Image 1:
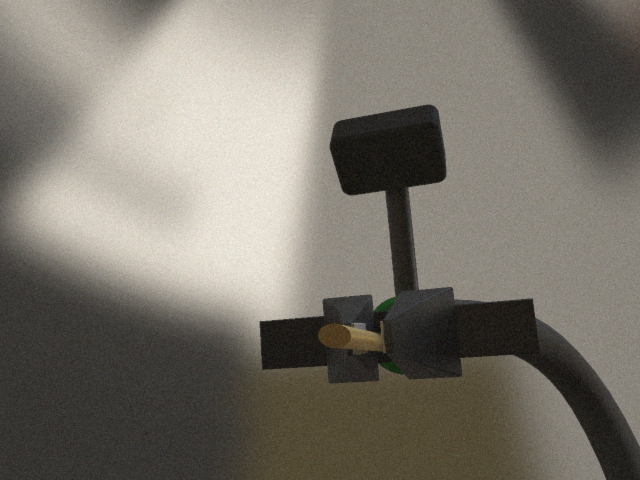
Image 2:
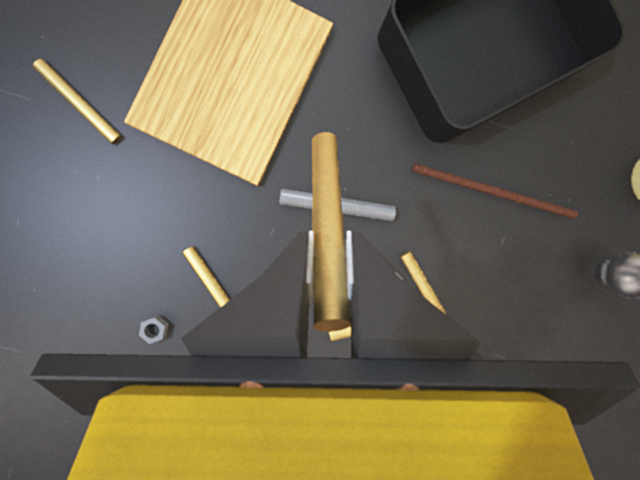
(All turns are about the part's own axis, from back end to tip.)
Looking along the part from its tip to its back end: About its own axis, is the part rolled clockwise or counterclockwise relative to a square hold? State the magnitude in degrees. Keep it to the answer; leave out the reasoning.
clockwise, 8°
